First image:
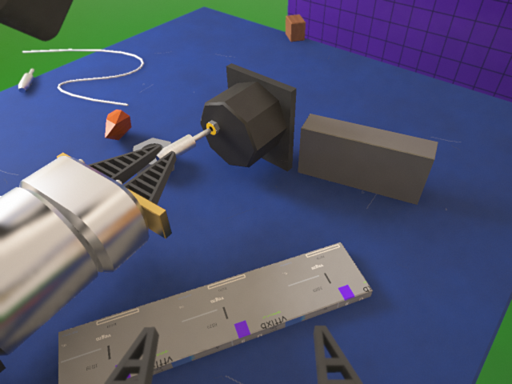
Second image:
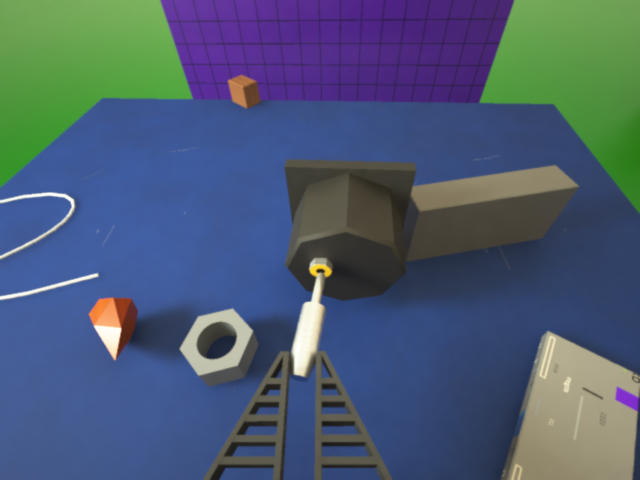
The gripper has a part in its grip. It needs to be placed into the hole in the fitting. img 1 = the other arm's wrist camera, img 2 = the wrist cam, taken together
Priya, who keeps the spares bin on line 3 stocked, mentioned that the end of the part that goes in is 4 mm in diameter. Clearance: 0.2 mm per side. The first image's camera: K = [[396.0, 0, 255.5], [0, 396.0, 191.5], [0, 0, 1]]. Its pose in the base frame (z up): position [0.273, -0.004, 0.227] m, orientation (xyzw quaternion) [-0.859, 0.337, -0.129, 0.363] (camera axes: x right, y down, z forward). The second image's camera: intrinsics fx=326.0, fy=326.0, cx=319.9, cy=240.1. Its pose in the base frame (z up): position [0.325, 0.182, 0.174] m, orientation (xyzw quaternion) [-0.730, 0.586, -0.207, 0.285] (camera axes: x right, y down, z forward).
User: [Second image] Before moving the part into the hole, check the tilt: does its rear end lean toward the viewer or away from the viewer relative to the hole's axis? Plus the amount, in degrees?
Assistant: away, 1 degree
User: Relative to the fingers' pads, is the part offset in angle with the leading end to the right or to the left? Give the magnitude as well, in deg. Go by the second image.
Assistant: right, 10 degrees
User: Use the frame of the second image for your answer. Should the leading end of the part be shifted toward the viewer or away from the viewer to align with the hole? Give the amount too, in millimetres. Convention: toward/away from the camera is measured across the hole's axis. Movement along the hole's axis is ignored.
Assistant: 0 mm
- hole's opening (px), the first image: (211, 128)
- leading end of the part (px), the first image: (210, 130)
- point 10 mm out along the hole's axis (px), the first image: (201, 135)
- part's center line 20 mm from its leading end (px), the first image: (189, 142)
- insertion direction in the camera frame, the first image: [0.64, -0.55, 0.54]
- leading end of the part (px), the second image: (321, 274)
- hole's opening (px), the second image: (320, 271)
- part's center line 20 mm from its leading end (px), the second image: (313, 312)
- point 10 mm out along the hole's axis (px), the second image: (318, 289)
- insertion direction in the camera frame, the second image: [0.09, -0.75, 0.65]
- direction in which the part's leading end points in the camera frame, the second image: [0.18, -0.75, 0.64]
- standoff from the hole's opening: 2 mm
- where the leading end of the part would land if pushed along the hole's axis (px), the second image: (322, 271)
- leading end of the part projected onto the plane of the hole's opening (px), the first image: (211, 129)
